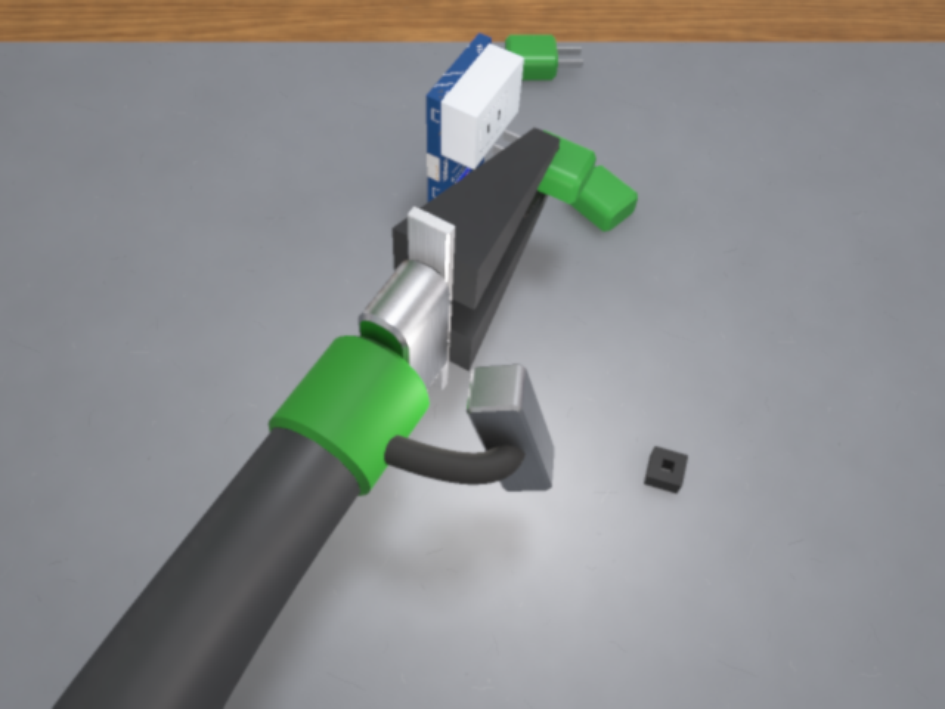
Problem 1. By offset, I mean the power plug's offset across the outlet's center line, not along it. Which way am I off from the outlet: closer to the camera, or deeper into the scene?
Closer to the camera.

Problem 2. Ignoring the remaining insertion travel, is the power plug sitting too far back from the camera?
No.

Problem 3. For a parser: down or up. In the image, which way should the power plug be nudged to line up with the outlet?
up

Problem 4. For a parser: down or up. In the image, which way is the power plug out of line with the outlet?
down

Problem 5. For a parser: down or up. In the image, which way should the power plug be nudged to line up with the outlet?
up
